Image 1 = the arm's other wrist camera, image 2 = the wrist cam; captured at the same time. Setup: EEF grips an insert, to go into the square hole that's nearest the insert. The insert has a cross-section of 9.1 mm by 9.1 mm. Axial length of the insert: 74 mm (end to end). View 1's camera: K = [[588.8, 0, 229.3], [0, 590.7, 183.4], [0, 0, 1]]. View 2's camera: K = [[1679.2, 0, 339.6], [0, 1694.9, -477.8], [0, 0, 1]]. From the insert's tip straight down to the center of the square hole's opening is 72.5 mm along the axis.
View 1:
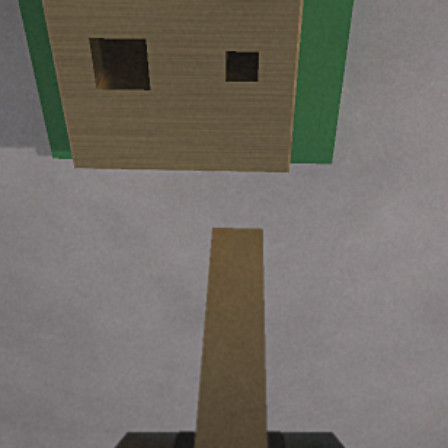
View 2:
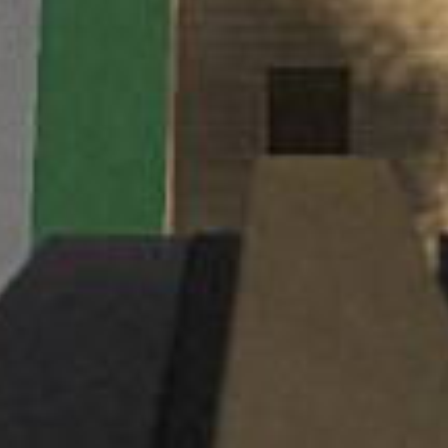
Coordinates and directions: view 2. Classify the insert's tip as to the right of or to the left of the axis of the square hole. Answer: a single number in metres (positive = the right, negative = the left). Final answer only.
0.0000
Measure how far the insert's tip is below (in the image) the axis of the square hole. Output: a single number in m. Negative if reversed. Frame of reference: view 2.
0.0001
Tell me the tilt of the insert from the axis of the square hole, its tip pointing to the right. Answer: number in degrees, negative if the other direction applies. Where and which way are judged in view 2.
0
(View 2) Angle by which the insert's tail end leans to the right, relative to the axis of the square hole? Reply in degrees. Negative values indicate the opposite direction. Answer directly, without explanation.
0
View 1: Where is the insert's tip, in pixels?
(237, 246)
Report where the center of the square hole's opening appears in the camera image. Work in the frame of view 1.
(242, 66)
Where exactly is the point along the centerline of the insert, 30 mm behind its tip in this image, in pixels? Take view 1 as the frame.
(232, 392)
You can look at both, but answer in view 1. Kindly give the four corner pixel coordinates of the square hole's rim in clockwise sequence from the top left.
(225, 51), (259, 51), (258, 81), (225, 81)
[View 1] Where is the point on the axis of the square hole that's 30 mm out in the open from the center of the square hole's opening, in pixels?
(240, 123)
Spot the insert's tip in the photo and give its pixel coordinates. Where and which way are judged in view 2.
(320, 226)
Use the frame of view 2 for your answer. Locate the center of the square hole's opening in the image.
(308, 111)
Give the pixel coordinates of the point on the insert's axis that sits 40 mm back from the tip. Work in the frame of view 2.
(337, 380)
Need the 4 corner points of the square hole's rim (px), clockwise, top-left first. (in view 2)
(267, 67), (350, 67), (350, 155), (266, 155)
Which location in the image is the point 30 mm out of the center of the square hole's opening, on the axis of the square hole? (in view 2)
(312, 146)
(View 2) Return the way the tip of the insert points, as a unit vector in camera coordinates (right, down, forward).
[-0.03, 0.23, 0.97]
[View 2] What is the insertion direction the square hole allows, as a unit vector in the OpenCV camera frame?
[-0.03, 0.23, 0.97]
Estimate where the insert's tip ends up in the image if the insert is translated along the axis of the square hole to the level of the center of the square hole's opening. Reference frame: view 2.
(309, 111)
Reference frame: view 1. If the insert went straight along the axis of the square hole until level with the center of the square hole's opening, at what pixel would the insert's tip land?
(242, 66)
